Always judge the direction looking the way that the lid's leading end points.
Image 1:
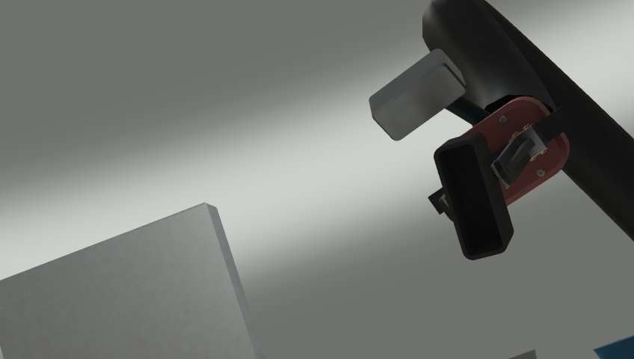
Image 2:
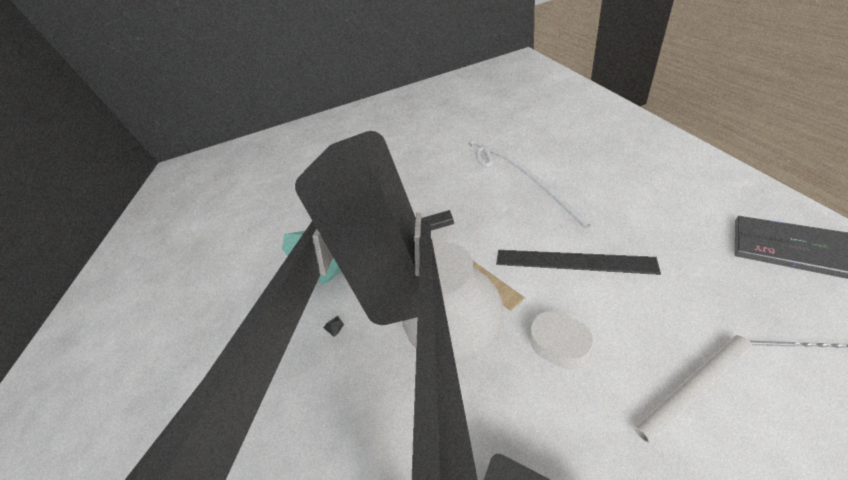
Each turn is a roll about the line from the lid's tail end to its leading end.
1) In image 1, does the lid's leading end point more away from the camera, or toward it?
toward

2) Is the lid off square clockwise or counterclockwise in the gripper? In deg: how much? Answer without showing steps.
counterclockwise, 18.4 deg

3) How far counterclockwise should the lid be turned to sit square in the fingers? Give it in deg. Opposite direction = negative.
-18.4
